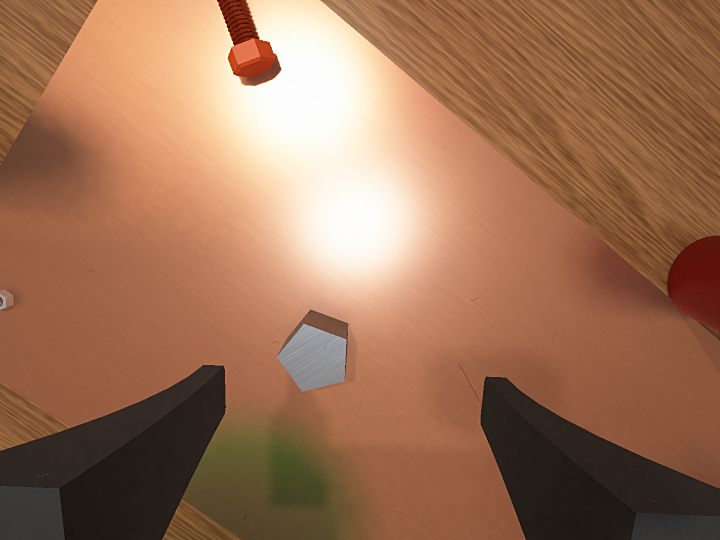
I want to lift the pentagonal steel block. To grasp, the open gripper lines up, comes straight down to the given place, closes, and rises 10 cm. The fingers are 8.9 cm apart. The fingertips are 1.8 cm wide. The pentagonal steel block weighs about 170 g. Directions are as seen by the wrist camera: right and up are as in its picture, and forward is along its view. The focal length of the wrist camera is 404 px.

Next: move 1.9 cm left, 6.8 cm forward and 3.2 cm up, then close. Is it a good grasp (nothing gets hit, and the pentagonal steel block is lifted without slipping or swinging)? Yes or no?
No

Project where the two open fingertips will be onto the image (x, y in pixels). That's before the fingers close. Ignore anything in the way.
[233, 287] and [406, 294]
